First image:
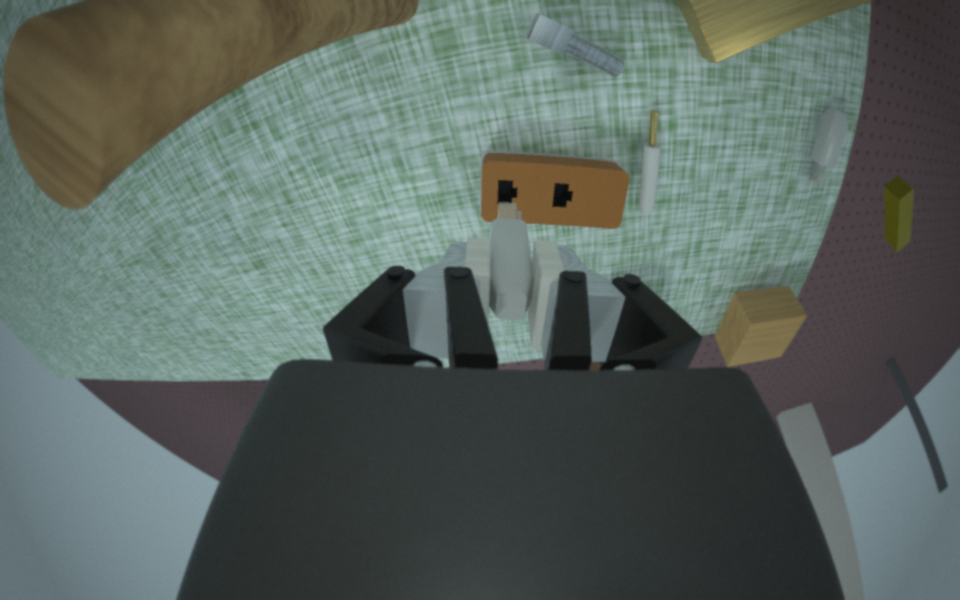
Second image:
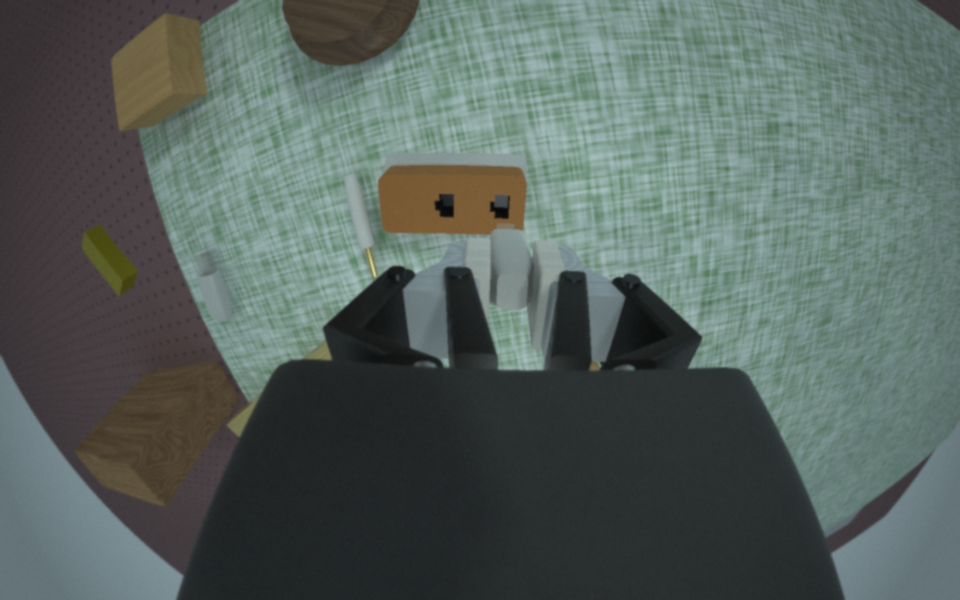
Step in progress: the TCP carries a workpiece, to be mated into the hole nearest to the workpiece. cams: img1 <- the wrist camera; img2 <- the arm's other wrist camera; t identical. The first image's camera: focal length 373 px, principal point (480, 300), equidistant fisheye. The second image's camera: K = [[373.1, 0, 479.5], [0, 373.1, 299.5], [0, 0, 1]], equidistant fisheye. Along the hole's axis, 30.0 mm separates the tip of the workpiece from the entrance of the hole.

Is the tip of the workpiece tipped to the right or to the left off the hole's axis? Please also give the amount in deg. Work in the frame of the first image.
1 degree right

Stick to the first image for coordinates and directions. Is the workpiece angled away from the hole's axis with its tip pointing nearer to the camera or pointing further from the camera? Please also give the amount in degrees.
8 degrees nearer

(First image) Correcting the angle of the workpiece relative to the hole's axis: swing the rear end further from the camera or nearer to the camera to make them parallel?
nearer
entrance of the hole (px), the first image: (505, 192)
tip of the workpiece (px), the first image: (506, 215)
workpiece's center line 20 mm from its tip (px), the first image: (508, 246)
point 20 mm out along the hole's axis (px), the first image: (506, 208)
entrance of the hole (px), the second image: (502, 207)
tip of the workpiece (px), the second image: (505, 237)
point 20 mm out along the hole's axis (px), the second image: (503, 224)
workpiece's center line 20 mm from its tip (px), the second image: (507, 255)
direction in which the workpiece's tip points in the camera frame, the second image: [0.02, -0.46, 0.89]
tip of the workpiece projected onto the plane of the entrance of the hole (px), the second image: (503, 209)
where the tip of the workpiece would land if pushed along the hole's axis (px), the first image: (504, 190)

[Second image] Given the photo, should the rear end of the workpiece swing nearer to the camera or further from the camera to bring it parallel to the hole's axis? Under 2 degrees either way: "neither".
further

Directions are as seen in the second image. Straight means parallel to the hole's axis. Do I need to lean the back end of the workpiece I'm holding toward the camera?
No.
